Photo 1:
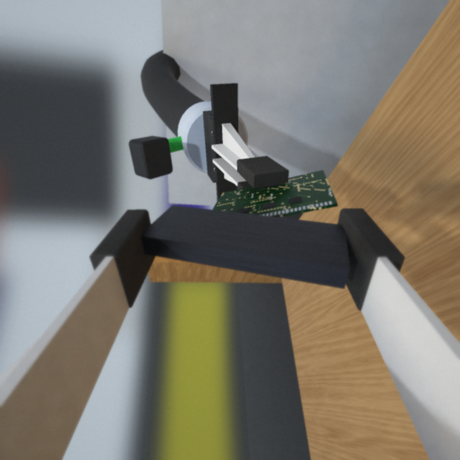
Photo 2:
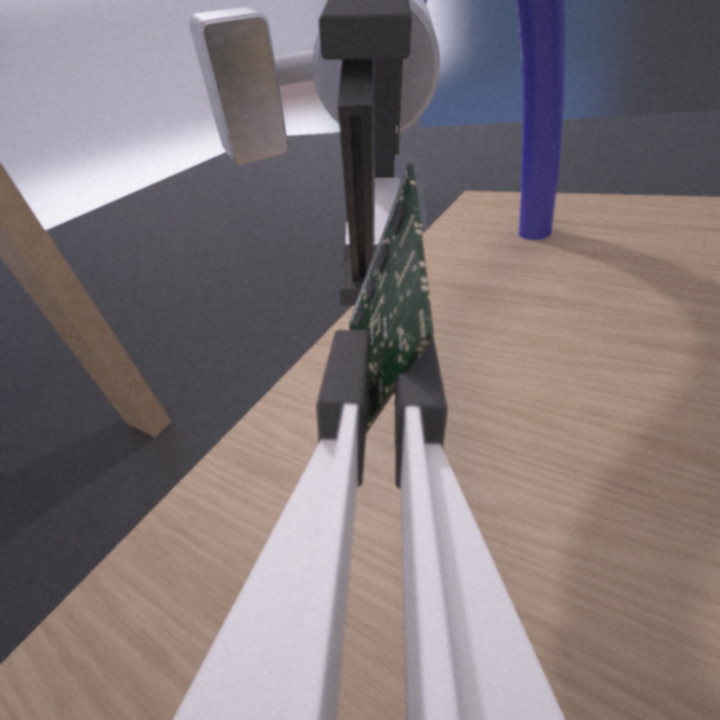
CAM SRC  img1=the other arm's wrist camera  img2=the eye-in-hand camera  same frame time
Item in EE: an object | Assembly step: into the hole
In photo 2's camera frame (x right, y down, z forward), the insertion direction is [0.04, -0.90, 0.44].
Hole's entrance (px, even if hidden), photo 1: [251, 223]
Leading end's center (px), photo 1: [264, 218]
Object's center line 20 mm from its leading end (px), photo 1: [266, 203]
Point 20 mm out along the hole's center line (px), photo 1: [260, 204]
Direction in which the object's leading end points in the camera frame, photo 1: [-0.18, 0.47, -0.86]
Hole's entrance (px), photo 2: [359, 216]
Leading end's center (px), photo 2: [375, 258]
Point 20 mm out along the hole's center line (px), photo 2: [357, 263]
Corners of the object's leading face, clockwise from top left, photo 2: [406, 166], [412, 168], [353, 319], [349, 319]
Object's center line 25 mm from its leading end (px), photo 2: [376, 318]
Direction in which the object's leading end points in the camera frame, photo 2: [0.00, -0.84, 0.54]
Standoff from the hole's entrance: 15.2 mm
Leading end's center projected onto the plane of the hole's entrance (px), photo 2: [376, 223]
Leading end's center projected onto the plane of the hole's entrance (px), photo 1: [258, 234]
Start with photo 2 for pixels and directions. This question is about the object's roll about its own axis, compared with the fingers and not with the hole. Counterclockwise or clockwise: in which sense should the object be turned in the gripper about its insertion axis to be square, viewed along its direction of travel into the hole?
Counterclockwise
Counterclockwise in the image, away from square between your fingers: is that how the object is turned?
No
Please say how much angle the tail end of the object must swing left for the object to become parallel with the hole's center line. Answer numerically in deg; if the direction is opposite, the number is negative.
2
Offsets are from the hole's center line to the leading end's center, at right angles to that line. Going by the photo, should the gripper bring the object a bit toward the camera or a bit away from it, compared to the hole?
A bit toward the camera, 3.1 mm.
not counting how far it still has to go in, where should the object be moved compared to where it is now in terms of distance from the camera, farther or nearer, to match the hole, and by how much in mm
nearer, 3.1 mm
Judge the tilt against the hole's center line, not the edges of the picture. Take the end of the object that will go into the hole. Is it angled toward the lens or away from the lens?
Away from the lens
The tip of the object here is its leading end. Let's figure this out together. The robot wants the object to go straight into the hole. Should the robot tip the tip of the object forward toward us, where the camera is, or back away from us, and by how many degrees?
Forward toward us, 7 degrees.
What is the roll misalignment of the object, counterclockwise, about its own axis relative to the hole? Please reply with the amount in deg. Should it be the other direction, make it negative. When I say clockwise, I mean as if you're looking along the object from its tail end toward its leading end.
-16
